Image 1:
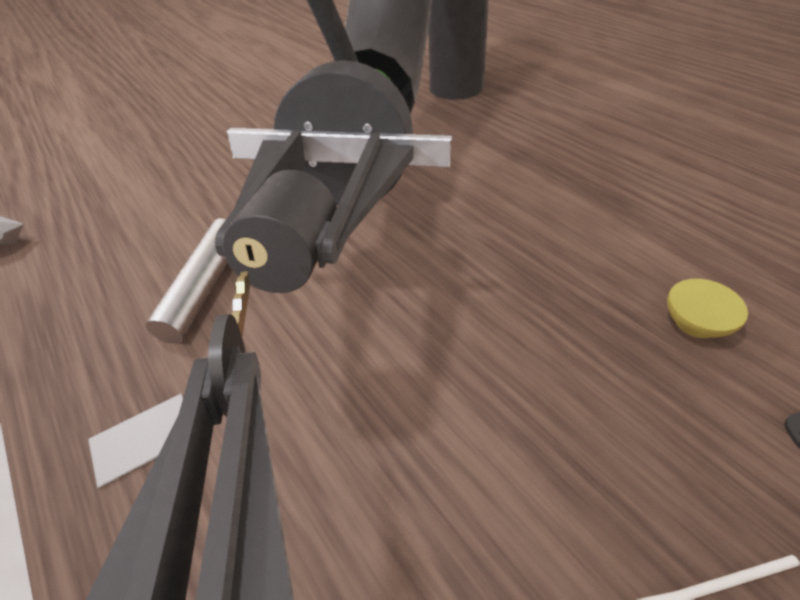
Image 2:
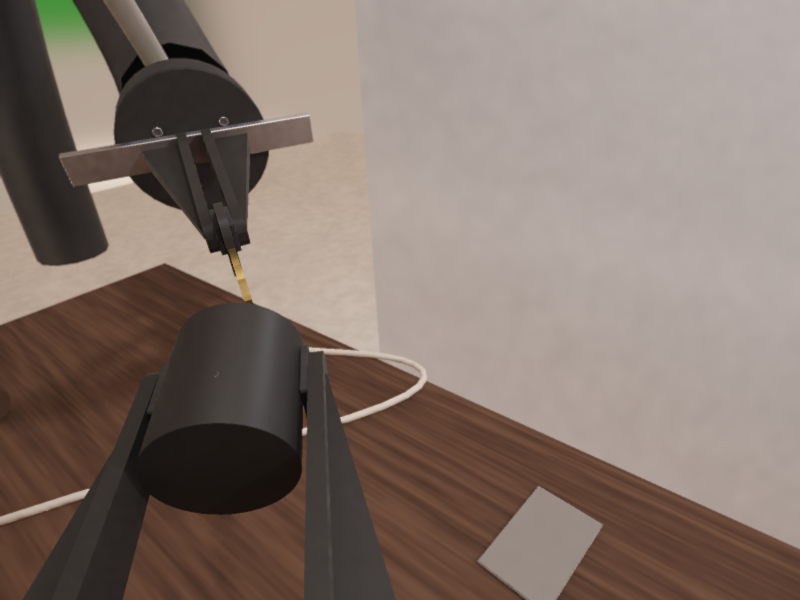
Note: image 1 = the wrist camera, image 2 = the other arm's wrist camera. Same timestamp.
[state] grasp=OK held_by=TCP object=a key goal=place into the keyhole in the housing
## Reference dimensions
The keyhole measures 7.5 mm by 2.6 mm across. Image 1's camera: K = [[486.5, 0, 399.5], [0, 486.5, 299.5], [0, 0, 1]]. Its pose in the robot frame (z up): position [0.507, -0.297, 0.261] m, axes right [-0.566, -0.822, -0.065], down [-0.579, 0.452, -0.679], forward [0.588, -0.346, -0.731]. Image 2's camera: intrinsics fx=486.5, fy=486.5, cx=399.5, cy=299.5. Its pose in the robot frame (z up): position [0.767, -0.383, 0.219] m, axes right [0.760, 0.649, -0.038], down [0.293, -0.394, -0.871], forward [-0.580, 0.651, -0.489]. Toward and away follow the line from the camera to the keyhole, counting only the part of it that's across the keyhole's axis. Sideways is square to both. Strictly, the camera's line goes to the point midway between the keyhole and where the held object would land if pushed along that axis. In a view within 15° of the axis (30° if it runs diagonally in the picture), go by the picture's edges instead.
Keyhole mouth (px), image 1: (250,252)
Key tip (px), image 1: (245,274)
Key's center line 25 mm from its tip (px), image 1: (237,320)
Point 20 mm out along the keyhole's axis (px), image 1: (228,283)
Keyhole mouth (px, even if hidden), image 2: (263,342)
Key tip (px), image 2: (249,303)
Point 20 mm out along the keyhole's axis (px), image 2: (268,300)
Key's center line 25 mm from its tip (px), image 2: (236,263)
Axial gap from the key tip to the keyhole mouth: 17 mm
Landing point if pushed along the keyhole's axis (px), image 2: (243,339)
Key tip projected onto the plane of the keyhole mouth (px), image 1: (262,248)
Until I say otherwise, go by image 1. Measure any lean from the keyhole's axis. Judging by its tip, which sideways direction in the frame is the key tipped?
Left
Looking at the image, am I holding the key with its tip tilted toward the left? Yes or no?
Yes
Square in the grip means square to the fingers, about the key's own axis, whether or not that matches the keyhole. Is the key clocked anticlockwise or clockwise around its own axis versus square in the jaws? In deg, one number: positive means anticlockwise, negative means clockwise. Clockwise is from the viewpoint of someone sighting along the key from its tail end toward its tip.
0
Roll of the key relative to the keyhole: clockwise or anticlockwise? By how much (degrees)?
1° anticlockwise
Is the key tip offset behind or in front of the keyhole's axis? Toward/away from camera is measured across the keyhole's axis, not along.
In front
